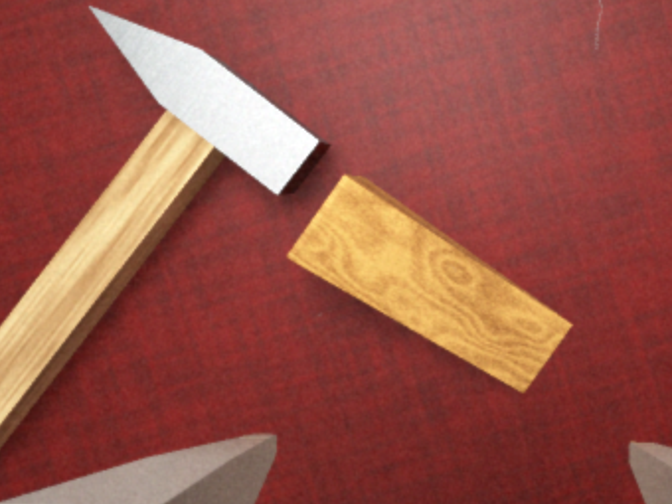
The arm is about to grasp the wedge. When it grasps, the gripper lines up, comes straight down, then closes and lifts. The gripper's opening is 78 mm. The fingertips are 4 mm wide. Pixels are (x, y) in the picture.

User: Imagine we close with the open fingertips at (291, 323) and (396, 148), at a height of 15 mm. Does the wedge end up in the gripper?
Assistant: Yes.
